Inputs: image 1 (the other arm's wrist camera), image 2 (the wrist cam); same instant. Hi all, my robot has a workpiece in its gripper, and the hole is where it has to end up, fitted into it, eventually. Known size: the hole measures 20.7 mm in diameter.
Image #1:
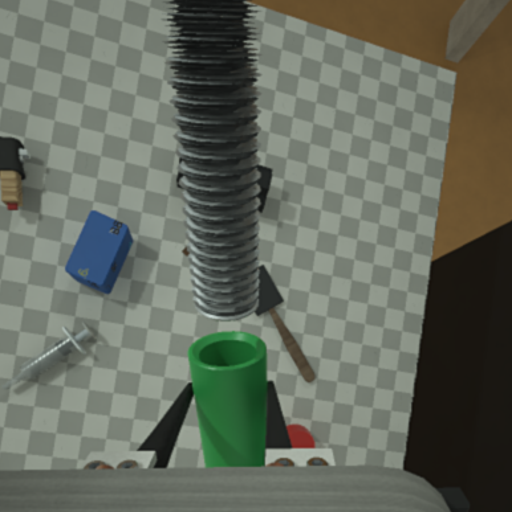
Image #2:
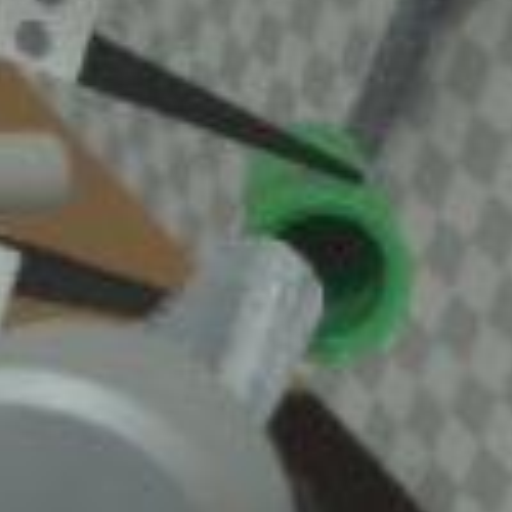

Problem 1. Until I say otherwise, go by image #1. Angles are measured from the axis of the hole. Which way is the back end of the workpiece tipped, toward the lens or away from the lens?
Toward the lens
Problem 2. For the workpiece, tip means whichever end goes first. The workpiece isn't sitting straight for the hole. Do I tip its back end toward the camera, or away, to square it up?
Away
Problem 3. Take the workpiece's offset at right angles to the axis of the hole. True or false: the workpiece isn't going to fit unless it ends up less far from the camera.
False
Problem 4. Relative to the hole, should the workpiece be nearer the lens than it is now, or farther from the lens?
Farther
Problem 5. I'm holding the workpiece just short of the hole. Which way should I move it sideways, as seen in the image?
Left.
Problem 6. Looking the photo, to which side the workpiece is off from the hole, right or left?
Right
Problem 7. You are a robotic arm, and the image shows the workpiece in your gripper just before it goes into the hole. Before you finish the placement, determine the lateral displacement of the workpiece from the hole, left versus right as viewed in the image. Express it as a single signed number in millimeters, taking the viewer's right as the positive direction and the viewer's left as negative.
+1.0 mm
